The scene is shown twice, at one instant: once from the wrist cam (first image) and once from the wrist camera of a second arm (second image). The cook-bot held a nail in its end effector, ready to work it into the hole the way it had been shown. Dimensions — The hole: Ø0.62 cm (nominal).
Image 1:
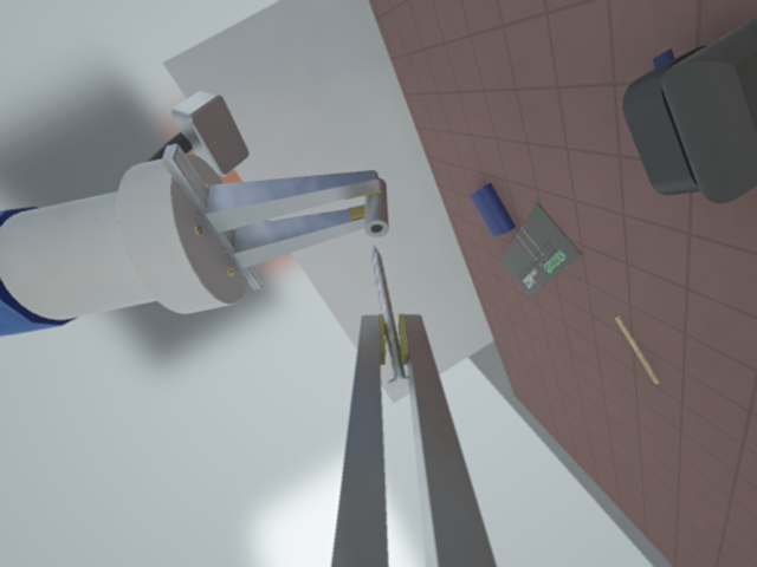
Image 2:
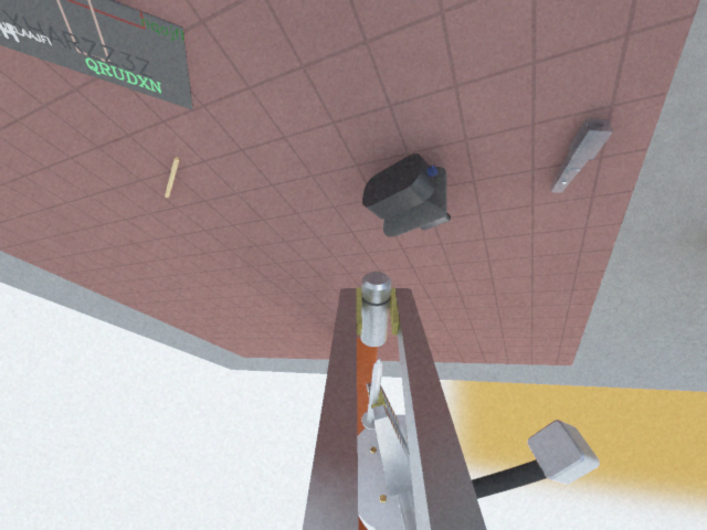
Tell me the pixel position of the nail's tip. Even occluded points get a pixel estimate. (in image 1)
x=374, y=245
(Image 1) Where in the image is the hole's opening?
x=377, y=229
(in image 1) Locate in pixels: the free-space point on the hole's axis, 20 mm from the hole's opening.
x=377, y=259
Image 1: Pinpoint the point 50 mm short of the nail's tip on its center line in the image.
x=391, y=337
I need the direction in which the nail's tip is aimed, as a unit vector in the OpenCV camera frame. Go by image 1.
[-0.15, -0.81, 0.57]
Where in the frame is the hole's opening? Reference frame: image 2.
x=373, y=336
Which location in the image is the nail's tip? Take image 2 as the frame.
x=379, y=358
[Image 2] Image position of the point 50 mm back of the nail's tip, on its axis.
x=372, y=405
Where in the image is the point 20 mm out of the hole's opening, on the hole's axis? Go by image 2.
x=372, y=364
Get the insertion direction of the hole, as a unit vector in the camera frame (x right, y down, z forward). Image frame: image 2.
[0.00, -0.82, -0.57]
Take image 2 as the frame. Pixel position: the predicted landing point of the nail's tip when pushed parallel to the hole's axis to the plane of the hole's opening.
x=380, y=338
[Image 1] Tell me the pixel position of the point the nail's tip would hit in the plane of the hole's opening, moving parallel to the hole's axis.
x=373, y=224
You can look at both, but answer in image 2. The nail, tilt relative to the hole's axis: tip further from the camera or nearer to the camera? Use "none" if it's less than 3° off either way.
nearer
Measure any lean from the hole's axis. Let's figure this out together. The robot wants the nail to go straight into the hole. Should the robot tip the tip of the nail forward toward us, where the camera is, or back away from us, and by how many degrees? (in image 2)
Back away from us, 7 degrees.
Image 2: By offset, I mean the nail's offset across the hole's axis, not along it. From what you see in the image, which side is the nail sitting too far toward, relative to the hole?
The right
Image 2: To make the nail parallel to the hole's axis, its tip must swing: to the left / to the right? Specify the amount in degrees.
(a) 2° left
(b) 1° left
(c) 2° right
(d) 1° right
a
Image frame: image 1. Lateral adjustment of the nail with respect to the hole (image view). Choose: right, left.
Right
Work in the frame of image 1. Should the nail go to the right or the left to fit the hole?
It should go to the right.
